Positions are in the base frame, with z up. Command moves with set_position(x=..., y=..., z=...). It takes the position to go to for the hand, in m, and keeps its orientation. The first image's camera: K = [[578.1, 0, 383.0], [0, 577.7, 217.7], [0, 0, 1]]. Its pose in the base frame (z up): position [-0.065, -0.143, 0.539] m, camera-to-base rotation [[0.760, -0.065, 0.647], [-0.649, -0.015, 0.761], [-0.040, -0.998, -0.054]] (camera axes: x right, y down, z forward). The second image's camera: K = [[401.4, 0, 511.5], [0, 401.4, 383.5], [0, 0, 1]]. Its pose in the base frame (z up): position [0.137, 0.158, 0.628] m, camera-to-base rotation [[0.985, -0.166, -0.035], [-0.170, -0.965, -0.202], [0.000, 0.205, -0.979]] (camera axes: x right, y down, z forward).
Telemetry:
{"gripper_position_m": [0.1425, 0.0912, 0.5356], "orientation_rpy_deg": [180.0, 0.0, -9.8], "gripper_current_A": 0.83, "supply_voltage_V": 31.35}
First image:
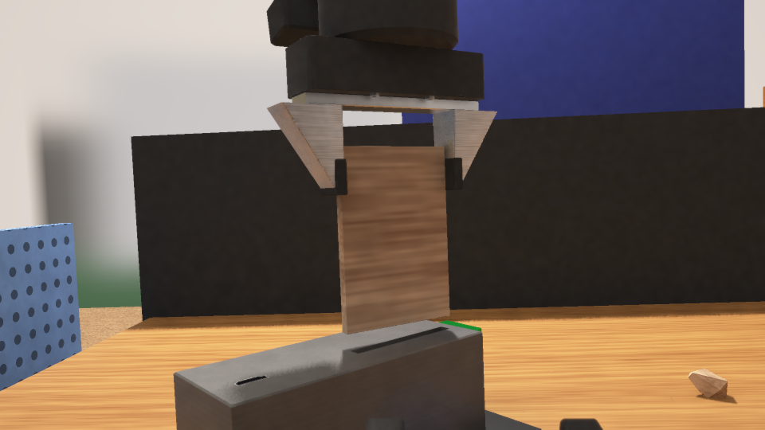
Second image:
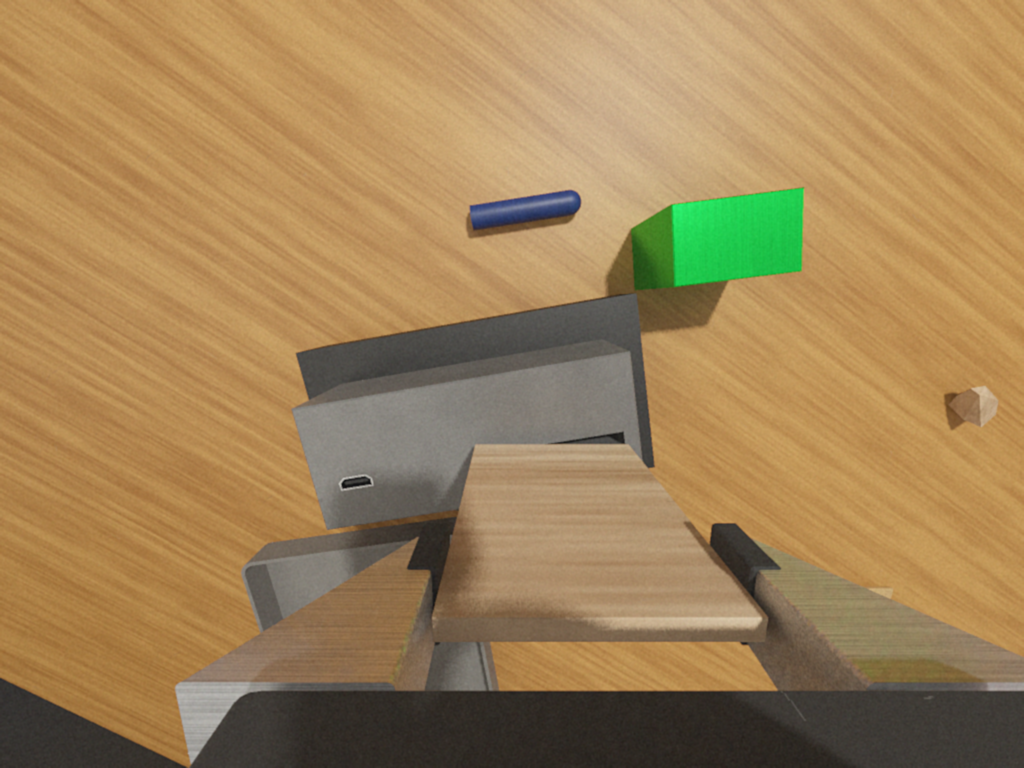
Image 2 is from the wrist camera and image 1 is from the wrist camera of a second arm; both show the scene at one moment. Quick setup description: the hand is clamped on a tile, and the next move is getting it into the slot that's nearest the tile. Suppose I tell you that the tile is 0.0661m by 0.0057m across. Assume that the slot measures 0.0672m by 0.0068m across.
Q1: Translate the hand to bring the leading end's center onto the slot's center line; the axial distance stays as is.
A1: set_position(x=0.1425, y=0.0881, z=0.5356)
